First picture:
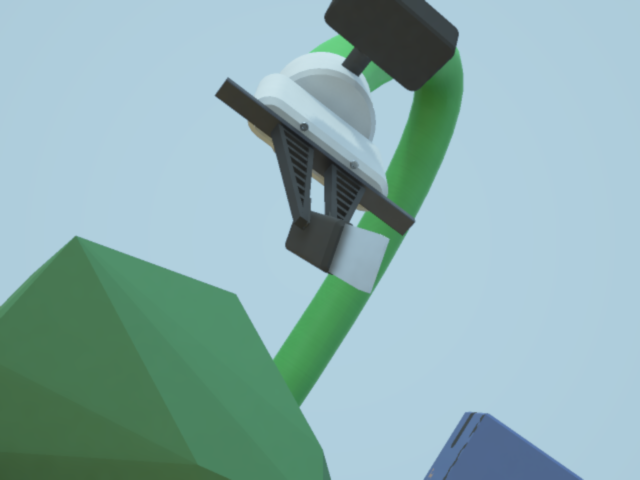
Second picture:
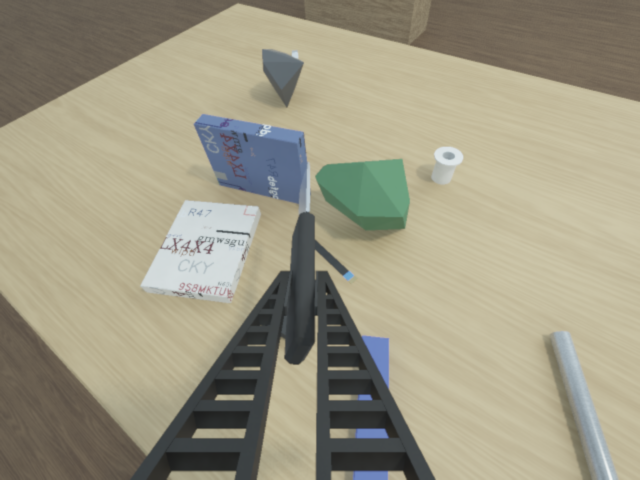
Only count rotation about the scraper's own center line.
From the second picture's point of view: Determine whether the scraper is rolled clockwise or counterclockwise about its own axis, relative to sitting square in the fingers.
Clockwise

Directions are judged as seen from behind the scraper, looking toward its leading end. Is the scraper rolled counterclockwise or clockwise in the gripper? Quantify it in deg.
Clockwise, 16.1°

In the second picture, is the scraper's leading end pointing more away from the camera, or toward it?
Away
